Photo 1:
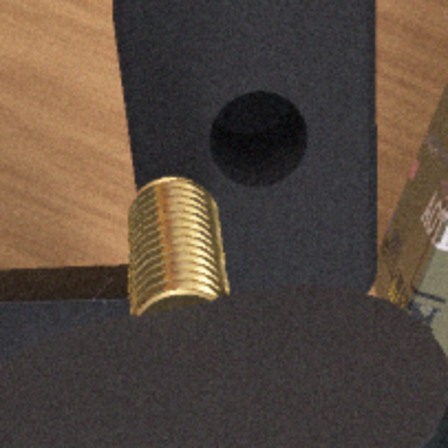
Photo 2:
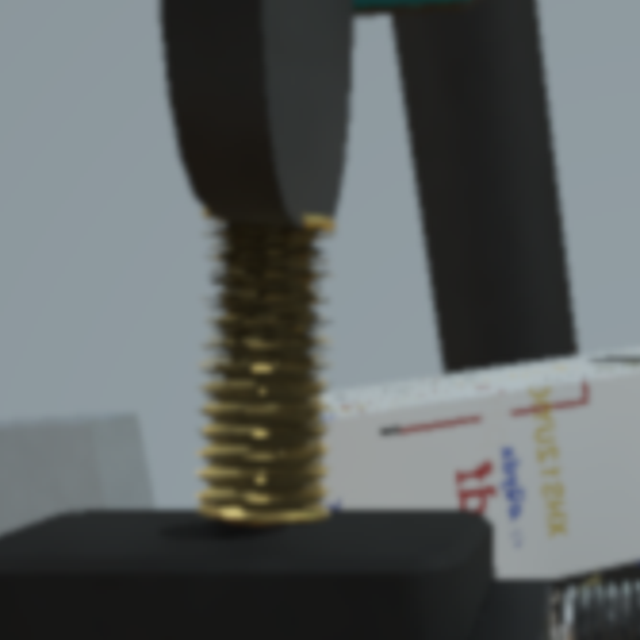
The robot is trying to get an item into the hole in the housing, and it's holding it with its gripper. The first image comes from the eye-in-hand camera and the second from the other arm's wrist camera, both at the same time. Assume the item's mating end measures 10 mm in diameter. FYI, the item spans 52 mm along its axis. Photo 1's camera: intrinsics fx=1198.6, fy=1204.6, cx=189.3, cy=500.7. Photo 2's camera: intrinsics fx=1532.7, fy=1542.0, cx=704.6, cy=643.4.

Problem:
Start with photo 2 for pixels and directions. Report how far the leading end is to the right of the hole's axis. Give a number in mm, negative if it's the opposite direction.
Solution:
3
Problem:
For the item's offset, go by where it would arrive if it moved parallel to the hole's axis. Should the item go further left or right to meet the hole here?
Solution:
left
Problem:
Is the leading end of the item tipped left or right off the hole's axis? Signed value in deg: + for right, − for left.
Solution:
-5
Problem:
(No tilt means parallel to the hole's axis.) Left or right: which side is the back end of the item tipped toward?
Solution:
Right
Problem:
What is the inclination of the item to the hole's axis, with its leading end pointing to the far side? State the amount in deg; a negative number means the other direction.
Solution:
0
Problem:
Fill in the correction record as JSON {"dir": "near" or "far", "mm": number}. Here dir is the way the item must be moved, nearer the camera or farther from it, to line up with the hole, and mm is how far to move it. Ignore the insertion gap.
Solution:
{"dir": "far", "mm": 11}
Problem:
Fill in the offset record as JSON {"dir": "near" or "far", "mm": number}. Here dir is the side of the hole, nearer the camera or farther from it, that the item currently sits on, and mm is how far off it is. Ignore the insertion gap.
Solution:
{"dir": "near", "mm": 11}
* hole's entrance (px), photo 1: (258, 140)
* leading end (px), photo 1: (172, 216)
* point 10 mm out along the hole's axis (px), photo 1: (265, 178)
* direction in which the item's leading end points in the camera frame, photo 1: [-0.05, -0.67, 0.74]
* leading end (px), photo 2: (263, 515)
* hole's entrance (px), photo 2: (223, 529)
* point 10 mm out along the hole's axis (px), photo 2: (214, 407)
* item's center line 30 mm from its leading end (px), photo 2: (272, 102)
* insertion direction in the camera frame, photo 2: [0.00, 0.97, 0.23]
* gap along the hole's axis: 3 mm
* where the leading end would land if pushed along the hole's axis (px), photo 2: (266, 550)
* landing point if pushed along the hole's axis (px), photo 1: (172, 206)
